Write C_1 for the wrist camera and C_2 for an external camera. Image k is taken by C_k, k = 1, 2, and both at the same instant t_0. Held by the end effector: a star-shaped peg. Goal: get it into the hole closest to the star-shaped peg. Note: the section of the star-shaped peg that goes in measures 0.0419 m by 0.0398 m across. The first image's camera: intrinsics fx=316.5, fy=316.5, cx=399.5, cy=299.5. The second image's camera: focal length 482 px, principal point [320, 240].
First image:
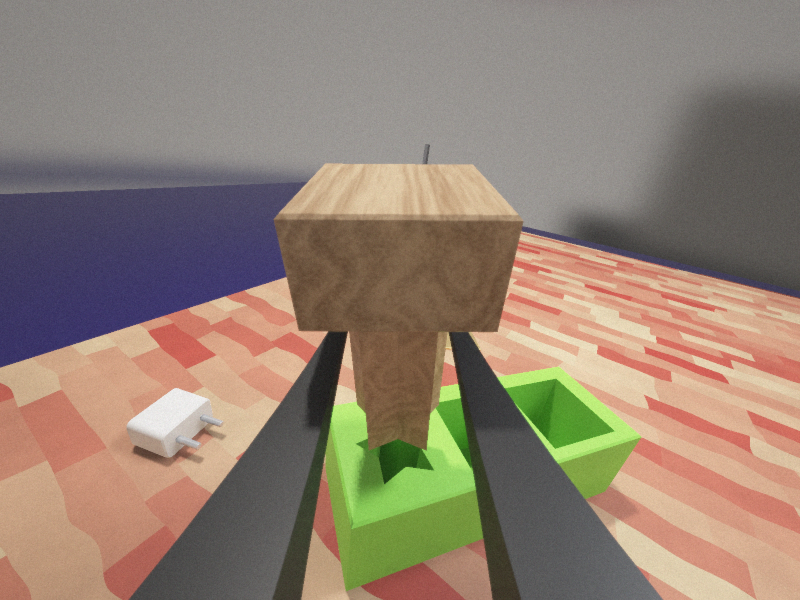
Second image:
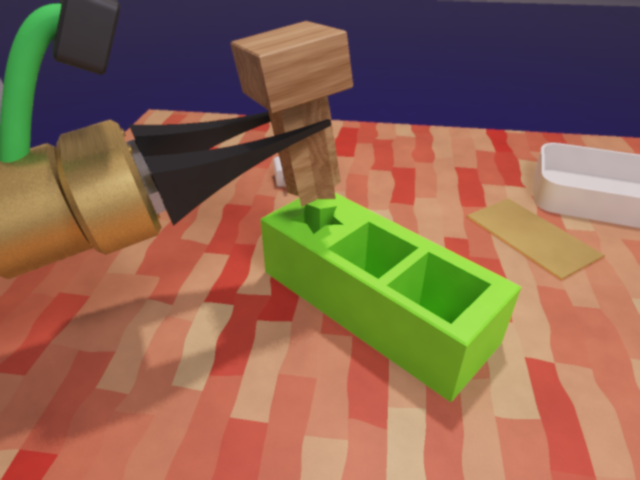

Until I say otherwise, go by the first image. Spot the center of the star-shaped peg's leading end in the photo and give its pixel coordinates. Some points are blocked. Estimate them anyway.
[397, 417]
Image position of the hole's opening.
[397, 445]
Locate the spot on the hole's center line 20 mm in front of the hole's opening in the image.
[402, 418]
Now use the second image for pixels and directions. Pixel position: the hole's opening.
[317, 217]
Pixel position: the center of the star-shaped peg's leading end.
[315, 192]
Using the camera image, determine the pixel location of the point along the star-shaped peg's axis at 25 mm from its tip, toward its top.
[309, 162]
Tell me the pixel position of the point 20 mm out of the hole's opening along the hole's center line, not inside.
[317, 195]
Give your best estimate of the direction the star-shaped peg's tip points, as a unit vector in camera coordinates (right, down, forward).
[0.16, 0.81, 0.57]
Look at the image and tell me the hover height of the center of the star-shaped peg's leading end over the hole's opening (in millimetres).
21.4
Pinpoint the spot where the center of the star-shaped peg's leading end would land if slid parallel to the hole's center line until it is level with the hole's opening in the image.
[315, 216]
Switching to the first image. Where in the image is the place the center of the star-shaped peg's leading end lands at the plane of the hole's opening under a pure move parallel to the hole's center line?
[393, 446]
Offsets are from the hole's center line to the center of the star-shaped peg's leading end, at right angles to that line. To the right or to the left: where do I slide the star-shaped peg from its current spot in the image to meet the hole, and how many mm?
To the right, 2.3 mm
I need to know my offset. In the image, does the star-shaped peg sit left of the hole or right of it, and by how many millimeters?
Left of it, 2.3 mm
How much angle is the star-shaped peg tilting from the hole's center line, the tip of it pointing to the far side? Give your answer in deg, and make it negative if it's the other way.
+8
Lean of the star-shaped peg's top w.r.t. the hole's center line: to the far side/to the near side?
near side
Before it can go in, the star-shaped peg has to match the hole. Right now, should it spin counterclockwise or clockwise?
counterclockwise
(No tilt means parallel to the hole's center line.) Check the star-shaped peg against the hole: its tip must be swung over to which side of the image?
Left
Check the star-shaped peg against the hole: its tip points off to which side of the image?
Right
